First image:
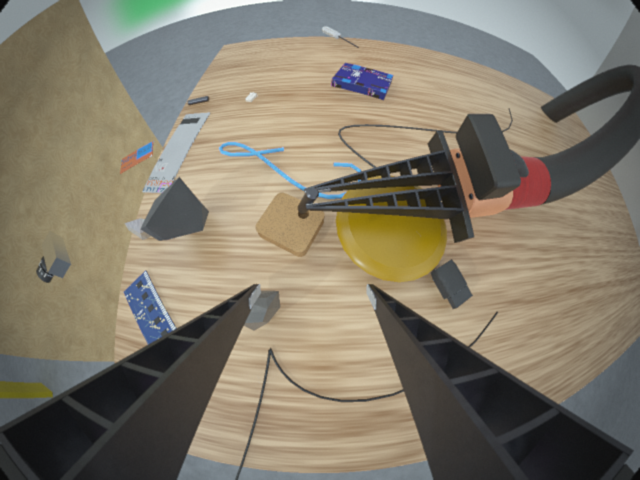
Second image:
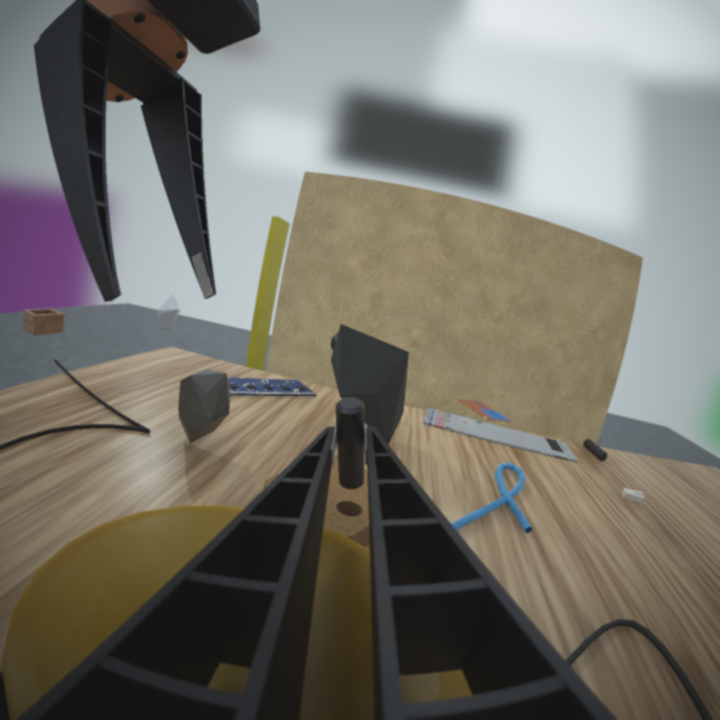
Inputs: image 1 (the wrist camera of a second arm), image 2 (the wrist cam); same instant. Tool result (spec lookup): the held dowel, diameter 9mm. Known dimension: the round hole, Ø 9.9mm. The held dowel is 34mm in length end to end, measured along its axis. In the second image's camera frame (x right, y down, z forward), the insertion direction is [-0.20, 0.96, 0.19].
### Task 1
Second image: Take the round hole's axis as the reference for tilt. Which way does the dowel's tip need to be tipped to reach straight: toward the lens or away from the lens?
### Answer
Toward the lens, by 15°.
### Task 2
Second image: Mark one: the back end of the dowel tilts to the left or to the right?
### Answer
left
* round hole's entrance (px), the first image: x=303, y=213
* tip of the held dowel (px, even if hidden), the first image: x=302, y=208
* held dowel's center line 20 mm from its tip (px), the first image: x=308, y=199
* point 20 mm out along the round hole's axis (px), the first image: x=302, y=201
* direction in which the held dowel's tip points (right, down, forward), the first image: [-0.27, 0.20, 0.94]
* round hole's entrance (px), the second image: x=349, y=508
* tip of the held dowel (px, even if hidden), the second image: x=351, y=483
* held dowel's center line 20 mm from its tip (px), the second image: x=350, y=439
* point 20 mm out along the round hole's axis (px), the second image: x=360, y=462
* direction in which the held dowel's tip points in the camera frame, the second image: [0.00, 0.90, 0.43]
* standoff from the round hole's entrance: 10.9 mm
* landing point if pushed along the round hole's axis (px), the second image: x=345, y=507
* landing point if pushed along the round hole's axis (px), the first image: x=303, y=215
